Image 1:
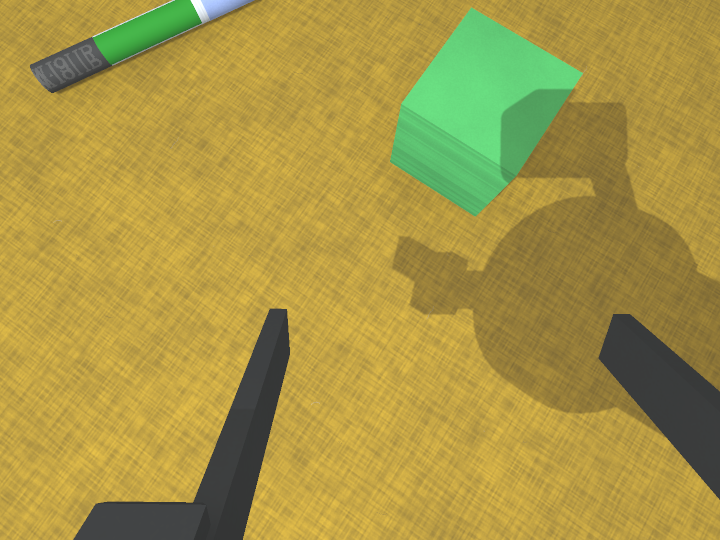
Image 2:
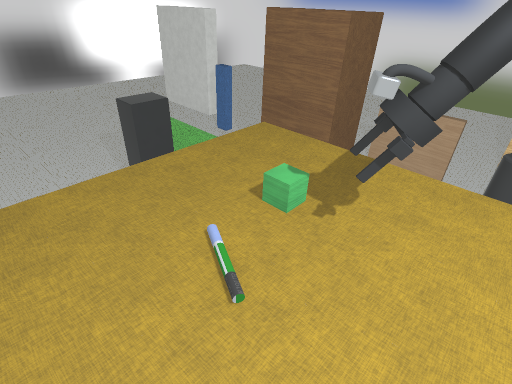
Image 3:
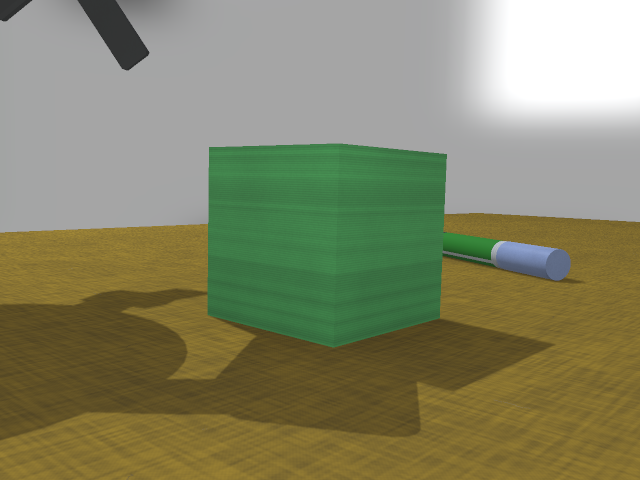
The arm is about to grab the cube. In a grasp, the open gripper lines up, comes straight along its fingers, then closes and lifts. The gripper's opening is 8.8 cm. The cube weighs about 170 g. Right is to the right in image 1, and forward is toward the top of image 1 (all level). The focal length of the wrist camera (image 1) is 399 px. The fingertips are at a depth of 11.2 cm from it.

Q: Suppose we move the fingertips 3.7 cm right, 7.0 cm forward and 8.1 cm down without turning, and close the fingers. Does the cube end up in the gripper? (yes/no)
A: no

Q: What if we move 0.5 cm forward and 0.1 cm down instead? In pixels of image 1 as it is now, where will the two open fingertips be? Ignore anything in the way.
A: (290, 311) and (599, 316)

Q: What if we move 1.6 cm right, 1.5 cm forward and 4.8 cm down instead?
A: (350, 293) and (567, 296)

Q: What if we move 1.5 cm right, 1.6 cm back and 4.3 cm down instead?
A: (345, 375) and (576, 378)

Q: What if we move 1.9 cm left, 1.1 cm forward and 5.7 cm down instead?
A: (267, 306) and (474, 310)
